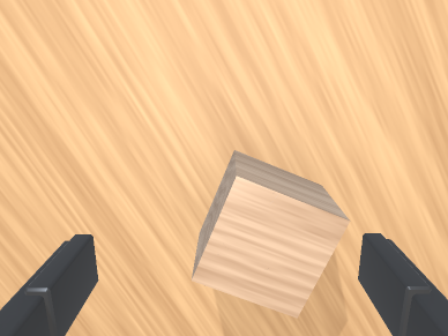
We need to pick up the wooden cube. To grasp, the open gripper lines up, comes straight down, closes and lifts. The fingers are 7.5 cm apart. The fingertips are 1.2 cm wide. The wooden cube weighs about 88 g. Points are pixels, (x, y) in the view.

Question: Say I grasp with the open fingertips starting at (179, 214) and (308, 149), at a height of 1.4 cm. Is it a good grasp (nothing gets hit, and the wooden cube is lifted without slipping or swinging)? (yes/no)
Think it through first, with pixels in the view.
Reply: Way in: clear.
The fingers overlap it by 3.9 cm from their tips.
They meet a corner or a slope.
That's too steep for friction to hold.
Answer: no
